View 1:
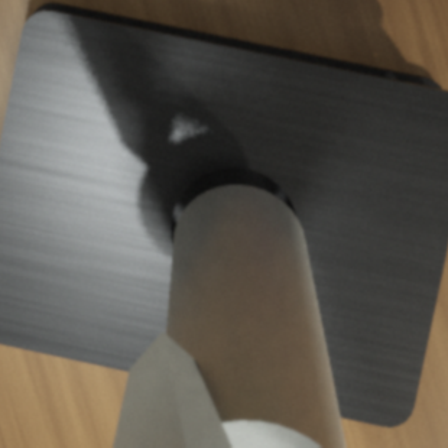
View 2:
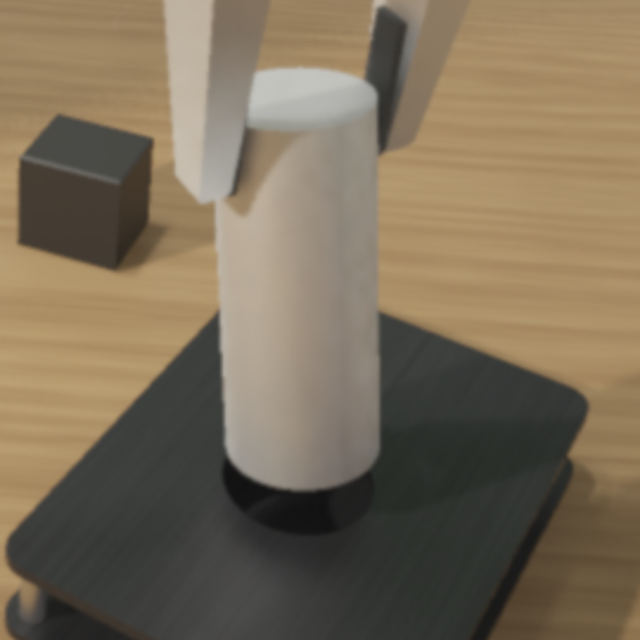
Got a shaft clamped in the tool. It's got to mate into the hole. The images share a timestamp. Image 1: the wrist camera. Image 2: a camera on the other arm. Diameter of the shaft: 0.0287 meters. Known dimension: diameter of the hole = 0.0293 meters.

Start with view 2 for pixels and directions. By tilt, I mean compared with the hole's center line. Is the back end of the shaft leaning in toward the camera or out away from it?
away

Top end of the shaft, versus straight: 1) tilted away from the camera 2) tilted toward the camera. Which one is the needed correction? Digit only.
2

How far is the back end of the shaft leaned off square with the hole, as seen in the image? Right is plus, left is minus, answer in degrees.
-7.8°
